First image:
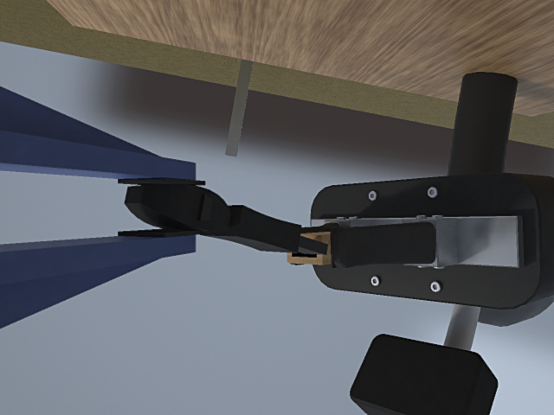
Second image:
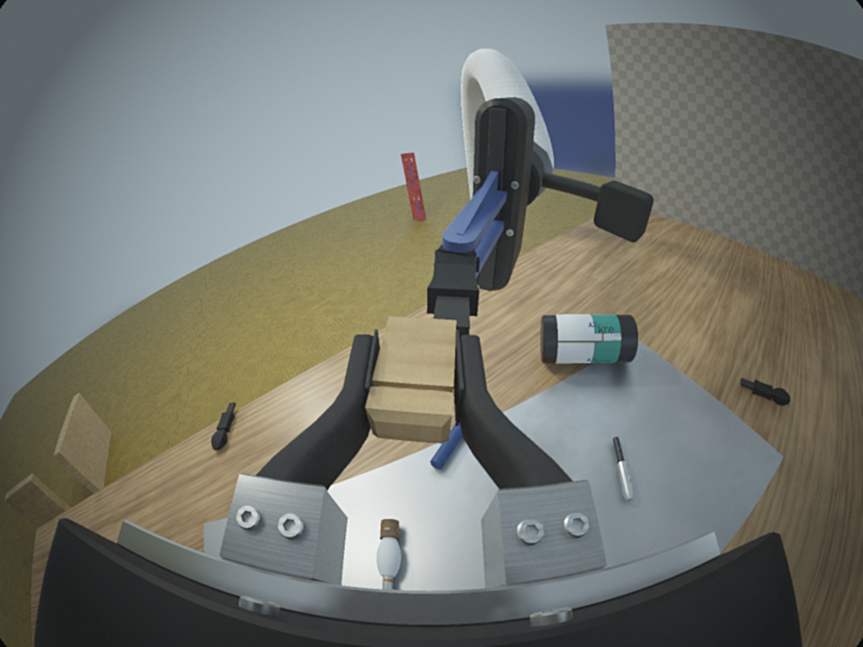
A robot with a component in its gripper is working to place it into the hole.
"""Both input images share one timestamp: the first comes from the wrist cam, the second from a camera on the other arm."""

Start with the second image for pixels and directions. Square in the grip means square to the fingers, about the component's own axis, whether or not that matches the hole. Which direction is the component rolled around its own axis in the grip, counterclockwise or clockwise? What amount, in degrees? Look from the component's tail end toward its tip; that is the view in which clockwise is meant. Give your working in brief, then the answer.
Across its tip, its midline runs from (432, 331) to (468, 333)
Square in the fingers, that would run from (432, 331) to (468, 332)
So it's rolled about 1° counterclockwise
Answer: counterclockwise, 1 degree

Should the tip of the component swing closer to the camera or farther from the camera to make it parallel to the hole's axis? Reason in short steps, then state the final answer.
Tip at (450, 332)
50 mm back along its center line: (454, 274)
If it were straight, that would be at (455, 246)
The difference has a component of 25.9 px farther from the camera
At about 2.09 px/mm, that's 25.9 / 2.09 = 12.4 mm
Its tail end leans asin(12.4 / 50) = 14° that way, so its tip points closer to the camera
Answer: farther

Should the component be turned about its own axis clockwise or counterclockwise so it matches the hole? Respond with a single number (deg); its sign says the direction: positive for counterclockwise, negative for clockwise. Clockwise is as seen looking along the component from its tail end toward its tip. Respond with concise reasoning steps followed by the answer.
Across its tip, its midline runs from (432, 331) to (468, 333)
Matched to the hole, that would run from (432, 330) to (468, 333)
So it's rolled about 1° clockwise
Answer: +1

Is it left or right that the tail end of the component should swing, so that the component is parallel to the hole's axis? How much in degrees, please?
left, 1 degree
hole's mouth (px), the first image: (303, 249)
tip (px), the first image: (316, 249)
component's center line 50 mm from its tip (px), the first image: (218, 219)
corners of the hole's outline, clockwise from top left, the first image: (292, 242), (315, 242), (316, 257), (292, 255)
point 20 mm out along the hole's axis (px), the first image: (268, 253)
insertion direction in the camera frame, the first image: [0.68, -0.01, 0.73]
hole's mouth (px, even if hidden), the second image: (422, 333)
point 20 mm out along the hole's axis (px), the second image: (428, 291)
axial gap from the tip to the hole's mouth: 1.8 mm
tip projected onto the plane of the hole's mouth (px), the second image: (450, 336)
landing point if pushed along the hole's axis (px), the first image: (319, 248)

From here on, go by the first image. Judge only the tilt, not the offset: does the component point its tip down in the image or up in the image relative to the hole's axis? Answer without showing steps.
down

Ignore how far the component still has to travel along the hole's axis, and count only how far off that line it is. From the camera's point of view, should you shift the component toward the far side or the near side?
The far side

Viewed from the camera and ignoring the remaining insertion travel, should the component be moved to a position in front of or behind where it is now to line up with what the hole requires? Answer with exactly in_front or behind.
behind
